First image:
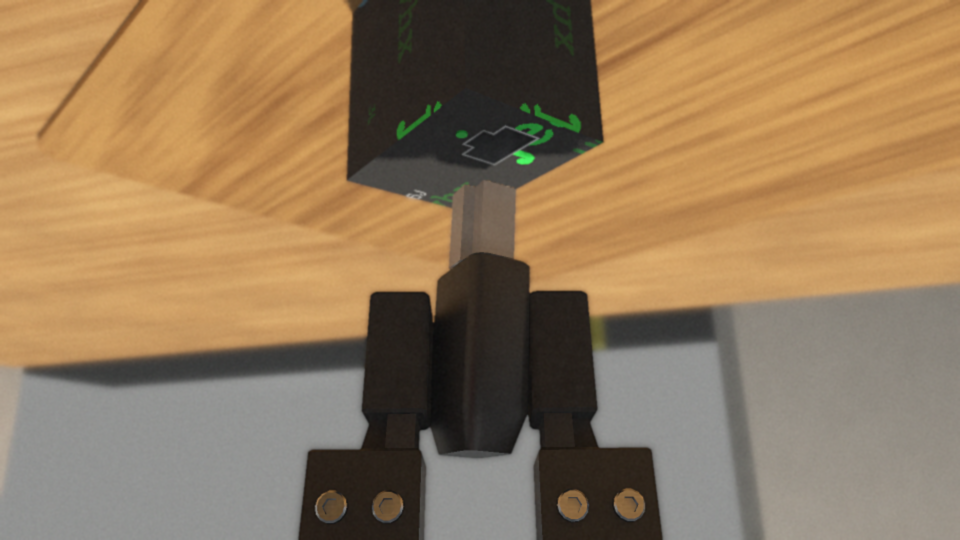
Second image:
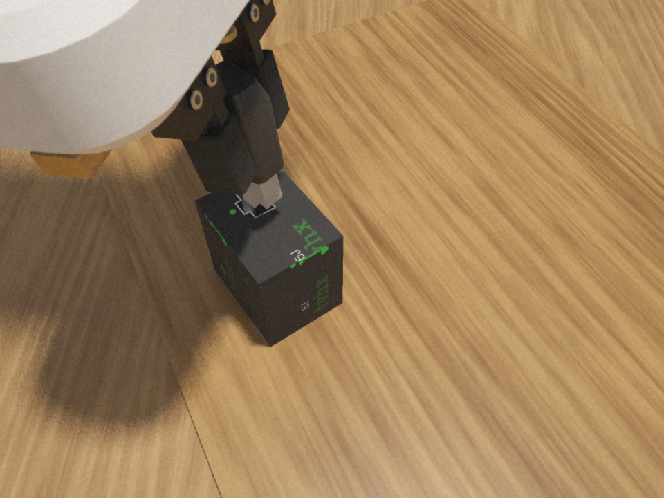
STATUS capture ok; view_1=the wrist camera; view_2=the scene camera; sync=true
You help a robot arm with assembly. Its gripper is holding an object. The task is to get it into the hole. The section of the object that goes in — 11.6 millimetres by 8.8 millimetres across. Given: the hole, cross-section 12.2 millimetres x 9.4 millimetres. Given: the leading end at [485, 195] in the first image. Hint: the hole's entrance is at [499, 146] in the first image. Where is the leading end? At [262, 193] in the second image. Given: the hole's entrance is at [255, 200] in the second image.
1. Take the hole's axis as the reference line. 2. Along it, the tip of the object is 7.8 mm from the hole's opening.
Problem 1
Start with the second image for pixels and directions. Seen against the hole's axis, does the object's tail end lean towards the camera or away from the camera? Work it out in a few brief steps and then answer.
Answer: If it were straight, the object would be seen about 43° from end-on
It's seen about 41° from end-on
Its tail end leans 43 - 41 = 2° towards the camera, so its leading end points away from the camera
Answer: Towards
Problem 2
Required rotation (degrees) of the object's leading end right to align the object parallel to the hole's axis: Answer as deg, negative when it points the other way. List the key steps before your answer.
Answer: Leading end at [262, 193]
30 mm back along its center line: [242, 124]
If it were straight, that would be at [251, 120]
The difference has a component of 9.2 px left
At about 3.64 px/mm, that's 9.2 / 3.64 = 2.5 mm
Its tail end leans asin(2.5 / 30) = 5° that way, so its leading end points right
Answer: -5
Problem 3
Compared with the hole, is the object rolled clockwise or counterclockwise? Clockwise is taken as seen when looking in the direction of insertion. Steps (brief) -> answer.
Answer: Across its leading end, its midline runs from [252, 202] to [272, 185]
Matched to the hole, that would run from [250, 200] to [274, 187]
So it's rolled about 11° counterclockwise
Answer: Counterclockwise
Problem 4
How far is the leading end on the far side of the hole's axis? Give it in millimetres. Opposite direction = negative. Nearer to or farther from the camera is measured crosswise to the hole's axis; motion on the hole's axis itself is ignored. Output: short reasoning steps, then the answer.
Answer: The second image: leading end at [262, 193], hole at [255, 200]
The first image: leading end at [485, 195], hole at [499, 146]
Let g be the gap along the axis, d the offset away from the second image's camera, and s the offset to the right in the second image
s ≈ 2.6 mm
In the second image it looks 1.8 mm out along the axis: 0.67 g + 0.74 d - 0.01 s = 1.8
In the first image it looks 8.9 mm out along the axis: 0.88 g - 0.2 d + 0.42 s = 8.9
Solving: g = 7.8 mm, d = -4.6 mm
Answer: -4.6
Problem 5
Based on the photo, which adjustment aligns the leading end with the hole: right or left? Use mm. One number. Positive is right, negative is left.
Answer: -2.6
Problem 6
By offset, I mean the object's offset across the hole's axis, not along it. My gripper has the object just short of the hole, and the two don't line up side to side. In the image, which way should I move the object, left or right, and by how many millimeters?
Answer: Left, 2.6 mm
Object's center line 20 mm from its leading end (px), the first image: [480, 298]
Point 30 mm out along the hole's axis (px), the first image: [506, 305]
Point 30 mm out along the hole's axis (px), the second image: [244, 132]
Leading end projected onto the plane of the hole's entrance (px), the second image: [264, 209]
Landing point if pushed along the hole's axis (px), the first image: [484, 157]
